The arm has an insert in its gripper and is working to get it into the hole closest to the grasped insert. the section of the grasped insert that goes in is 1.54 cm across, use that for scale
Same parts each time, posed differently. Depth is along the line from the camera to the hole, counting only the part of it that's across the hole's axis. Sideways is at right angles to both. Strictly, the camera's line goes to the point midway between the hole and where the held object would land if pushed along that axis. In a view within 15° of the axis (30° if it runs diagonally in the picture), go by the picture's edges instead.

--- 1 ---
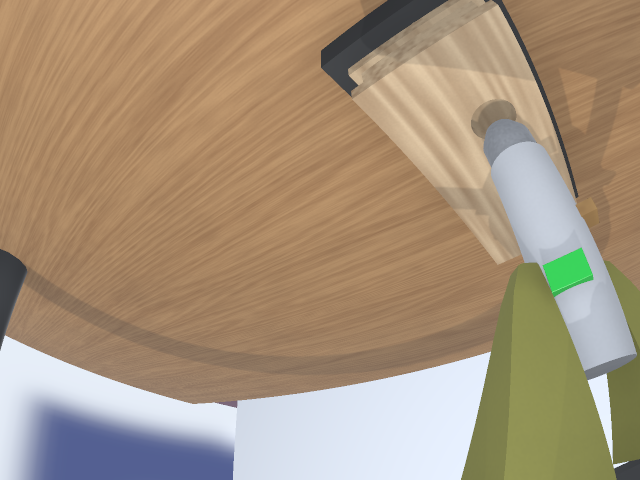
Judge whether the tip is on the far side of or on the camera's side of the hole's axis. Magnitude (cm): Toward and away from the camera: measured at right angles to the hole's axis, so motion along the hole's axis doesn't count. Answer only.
0.00 cm
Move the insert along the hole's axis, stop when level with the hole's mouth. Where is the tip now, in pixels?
(494, 119)
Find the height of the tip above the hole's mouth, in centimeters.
0.68

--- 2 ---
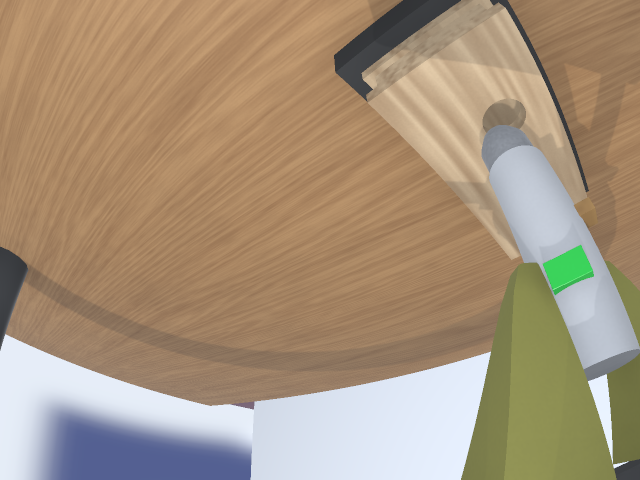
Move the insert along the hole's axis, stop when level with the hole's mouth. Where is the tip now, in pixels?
(489, 122)
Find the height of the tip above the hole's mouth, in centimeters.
0.88

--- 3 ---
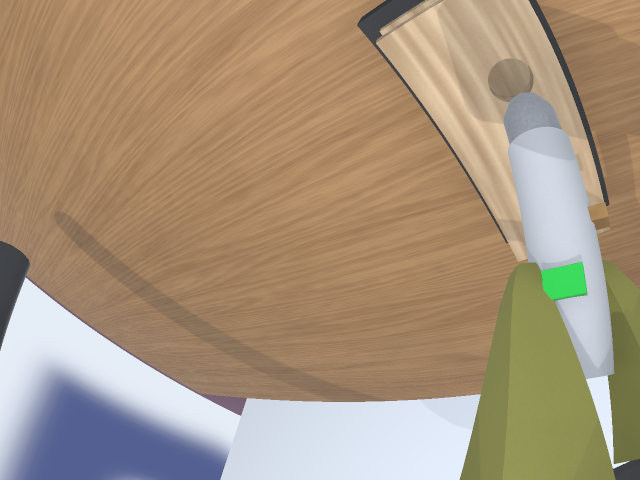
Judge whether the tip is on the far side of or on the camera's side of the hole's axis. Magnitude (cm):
0.01 cm to the camera's side
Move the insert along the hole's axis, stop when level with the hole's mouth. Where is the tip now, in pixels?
(511, 80)
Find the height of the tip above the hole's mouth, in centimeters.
1.87

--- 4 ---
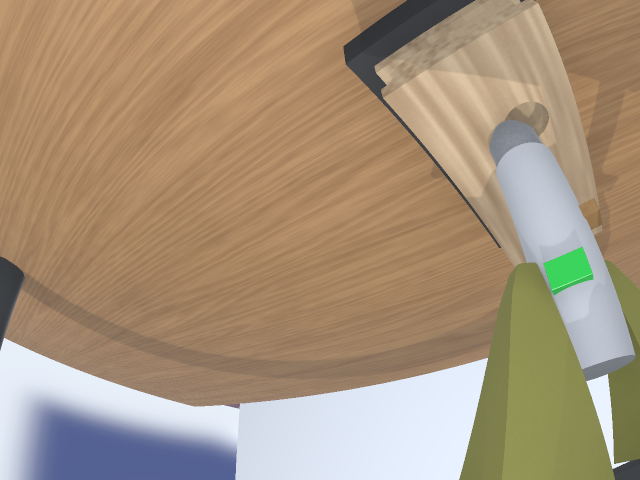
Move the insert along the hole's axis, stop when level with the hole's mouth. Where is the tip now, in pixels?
(508, 133)
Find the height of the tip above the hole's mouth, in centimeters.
0.04

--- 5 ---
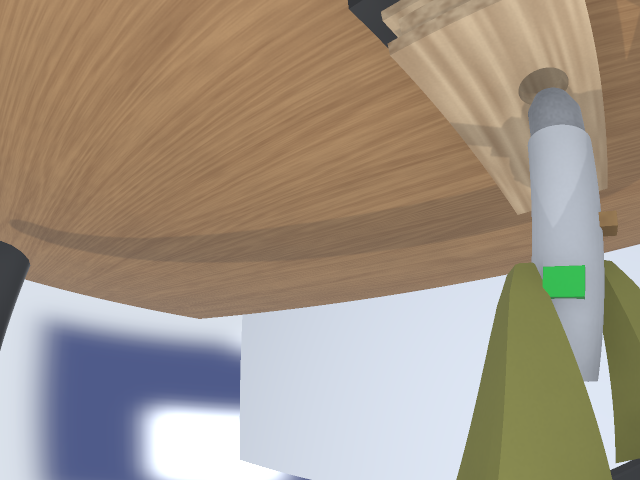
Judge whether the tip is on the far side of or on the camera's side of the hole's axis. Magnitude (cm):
0.22 cm to the far side
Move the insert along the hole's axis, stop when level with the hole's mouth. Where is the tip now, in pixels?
(547, 91)
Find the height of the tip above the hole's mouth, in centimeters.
0.35

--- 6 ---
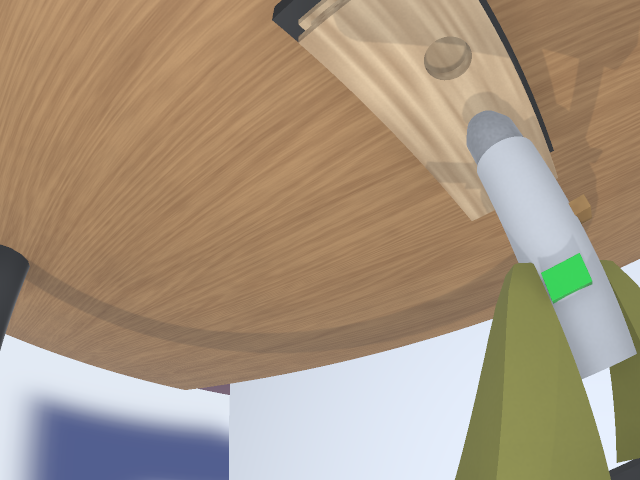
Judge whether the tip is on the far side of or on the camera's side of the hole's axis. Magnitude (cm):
1.21 cm to the far side
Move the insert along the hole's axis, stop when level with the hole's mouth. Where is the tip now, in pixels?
(461, 87)
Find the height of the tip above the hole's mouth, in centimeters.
2.02

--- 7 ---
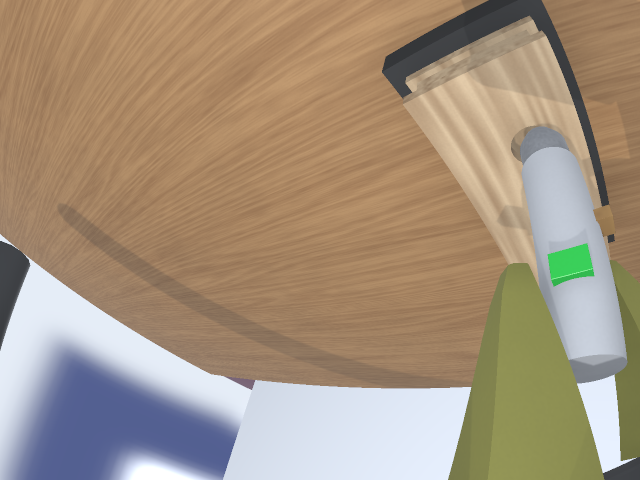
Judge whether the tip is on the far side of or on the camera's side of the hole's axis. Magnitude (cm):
0.38 cm to the camera's side
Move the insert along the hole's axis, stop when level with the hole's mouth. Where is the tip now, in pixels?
(538, 134)
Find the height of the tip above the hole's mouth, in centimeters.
0.34
